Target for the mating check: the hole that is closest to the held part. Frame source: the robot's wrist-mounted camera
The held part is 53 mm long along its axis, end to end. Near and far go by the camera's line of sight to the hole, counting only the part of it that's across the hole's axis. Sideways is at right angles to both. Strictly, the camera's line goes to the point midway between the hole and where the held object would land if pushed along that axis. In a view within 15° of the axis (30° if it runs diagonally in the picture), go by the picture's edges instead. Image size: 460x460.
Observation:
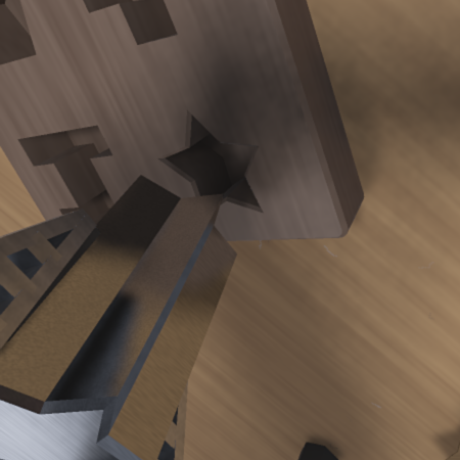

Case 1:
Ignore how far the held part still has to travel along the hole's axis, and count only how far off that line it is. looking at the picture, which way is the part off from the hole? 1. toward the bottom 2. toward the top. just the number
1
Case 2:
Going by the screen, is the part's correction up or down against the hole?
The correction is up on the screen.
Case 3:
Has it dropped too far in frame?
Yes
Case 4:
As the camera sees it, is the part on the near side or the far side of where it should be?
the far side
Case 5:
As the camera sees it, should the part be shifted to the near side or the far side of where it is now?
the near side
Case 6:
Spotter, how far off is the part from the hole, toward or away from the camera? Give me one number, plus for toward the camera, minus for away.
-5 mm
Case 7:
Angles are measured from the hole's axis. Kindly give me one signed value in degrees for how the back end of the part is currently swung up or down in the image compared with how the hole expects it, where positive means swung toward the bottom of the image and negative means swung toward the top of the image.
+12°
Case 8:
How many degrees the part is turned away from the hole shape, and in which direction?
4° counterclockwise
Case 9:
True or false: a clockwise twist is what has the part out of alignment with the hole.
False
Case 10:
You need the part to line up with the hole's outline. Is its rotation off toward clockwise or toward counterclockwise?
It's off toward counterclockwise.
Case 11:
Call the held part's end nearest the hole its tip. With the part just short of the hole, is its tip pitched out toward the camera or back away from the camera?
Back away from the camera
